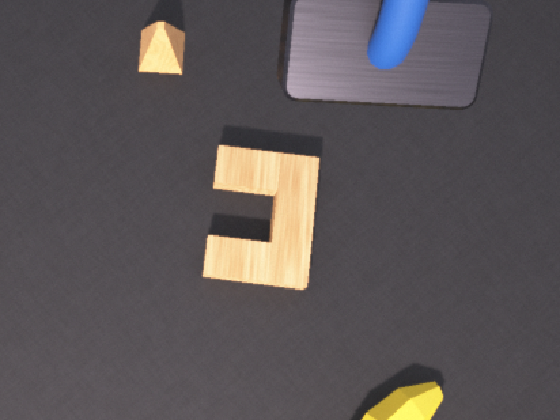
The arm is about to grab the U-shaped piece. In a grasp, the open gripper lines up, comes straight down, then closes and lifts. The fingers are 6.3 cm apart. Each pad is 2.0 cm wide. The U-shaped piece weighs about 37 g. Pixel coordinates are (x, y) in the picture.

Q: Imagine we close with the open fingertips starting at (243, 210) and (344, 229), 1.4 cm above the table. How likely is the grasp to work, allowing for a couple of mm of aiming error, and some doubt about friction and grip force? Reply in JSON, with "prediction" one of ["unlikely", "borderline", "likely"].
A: {"prediction": "borderline"}
